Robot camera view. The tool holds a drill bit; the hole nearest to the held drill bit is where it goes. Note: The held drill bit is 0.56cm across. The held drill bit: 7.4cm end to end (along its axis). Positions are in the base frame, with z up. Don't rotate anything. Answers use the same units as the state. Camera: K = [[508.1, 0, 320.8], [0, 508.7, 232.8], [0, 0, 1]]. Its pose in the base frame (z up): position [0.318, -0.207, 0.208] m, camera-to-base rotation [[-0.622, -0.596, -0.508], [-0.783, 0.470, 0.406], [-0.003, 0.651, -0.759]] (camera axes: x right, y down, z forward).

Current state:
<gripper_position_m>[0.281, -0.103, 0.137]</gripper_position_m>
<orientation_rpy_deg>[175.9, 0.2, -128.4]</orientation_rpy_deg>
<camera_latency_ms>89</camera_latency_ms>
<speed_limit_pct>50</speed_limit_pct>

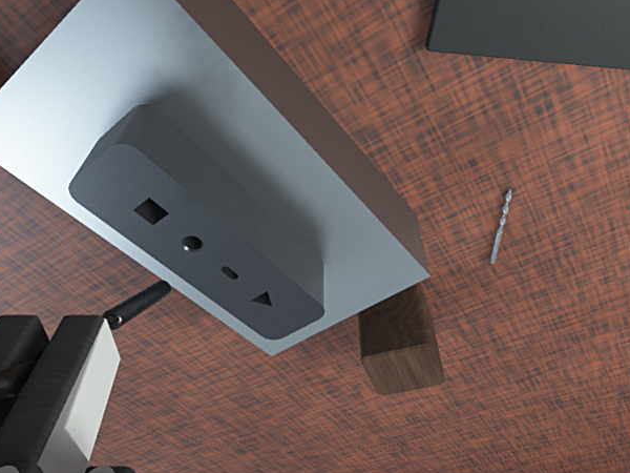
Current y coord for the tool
-0.103

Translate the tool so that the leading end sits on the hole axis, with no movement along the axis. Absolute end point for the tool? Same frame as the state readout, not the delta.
[0.277, -0.106, 0.137]
